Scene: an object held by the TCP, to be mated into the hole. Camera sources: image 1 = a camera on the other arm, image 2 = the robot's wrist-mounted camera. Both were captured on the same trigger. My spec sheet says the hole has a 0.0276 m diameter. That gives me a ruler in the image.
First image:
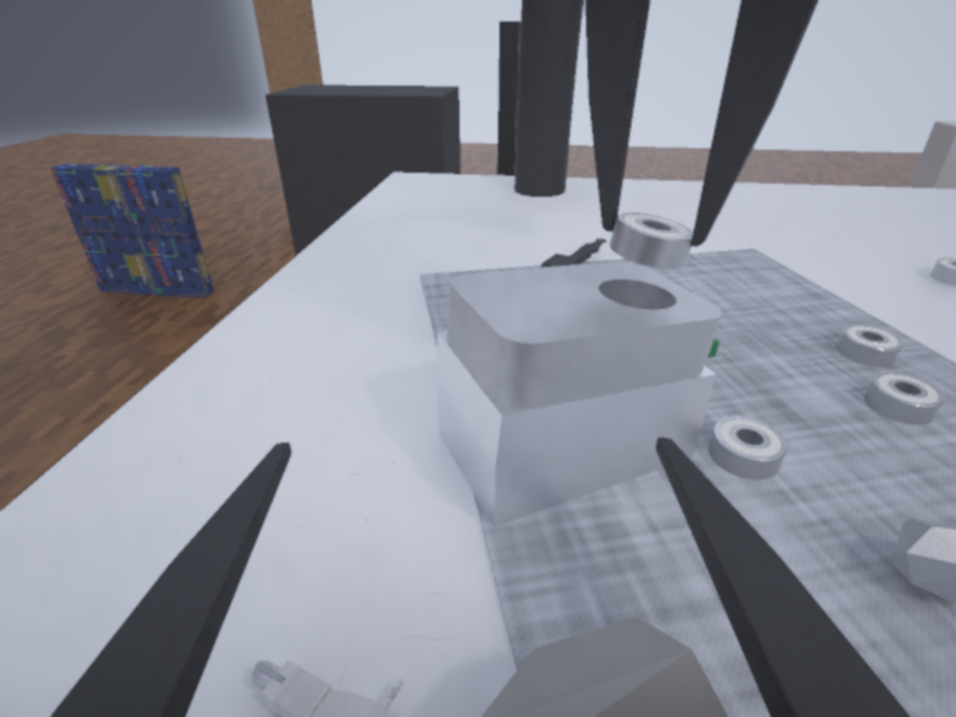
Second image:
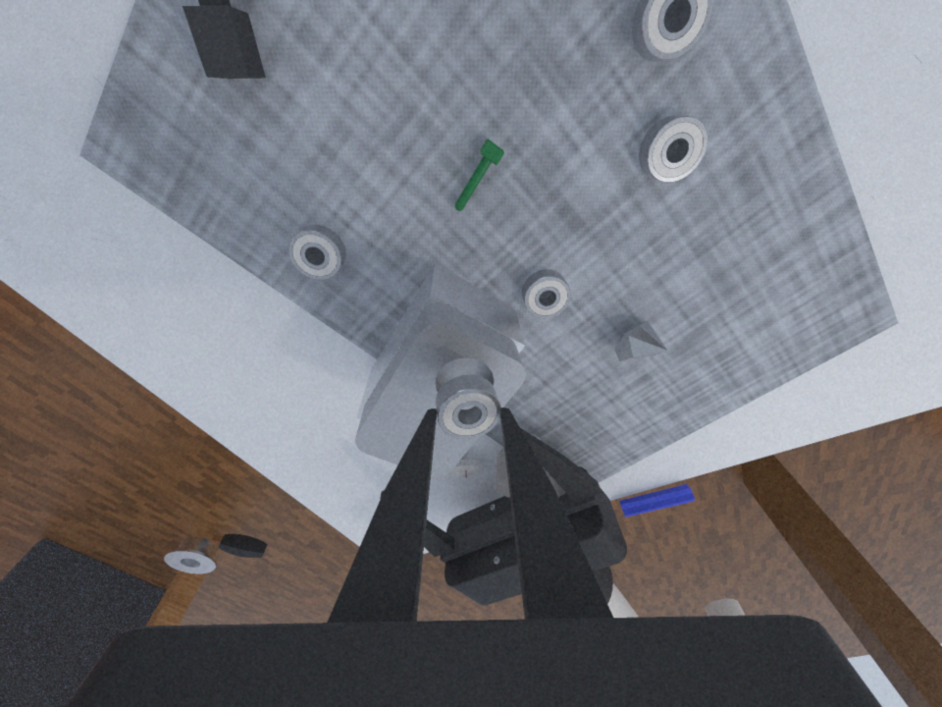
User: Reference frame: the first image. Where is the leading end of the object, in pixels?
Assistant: [646, 253]
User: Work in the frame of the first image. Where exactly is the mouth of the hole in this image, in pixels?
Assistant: [637, 293]
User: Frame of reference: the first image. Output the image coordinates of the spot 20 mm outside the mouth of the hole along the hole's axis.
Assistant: [650, 239]
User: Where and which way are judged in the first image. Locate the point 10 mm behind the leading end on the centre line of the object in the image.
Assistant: [656, 225]
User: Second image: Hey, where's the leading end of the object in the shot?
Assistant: [466, 400]
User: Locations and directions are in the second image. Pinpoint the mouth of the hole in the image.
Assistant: [464, 383]
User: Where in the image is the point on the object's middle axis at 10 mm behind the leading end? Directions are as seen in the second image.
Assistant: [469, 415]
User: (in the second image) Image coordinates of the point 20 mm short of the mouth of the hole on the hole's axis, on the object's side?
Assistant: [467, 410]
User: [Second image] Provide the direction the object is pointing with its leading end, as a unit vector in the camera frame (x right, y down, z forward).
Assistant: [-0.17, -0.50, 0.85]
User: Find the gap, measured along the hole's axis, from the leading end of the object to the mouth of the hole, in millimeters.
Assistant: 14.7 mm
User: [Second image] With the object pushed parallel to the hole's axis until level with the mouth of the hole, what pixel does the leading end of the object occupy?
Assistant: [464, 380]
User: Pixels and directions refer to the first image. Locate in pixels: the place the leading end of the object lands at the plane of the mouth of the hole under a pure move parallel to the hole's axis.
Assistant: [637, 292]
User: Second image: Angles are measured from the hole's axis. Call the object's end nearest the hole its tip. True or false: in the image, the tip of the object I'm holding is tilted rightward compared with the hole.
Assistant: False
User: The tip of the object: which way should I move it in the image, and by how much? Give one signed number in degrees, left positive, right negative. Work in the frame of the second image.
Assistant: -5°
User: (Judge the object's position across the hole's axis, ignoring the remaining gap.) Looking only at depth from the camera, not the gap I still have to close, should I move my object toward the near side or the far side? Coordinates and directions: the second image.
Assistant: Toward the far side.
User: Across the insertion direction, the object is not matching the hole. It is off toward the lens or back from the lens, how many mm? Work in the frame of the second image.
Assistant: Toward the lens, 1.3 mm.
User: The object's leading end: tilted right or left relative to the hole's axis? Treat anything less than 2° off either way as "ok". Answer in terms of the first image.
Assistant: Left
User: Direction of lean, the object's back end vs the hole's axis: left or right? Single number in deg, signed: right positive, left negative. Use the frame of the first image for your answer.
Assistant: +5
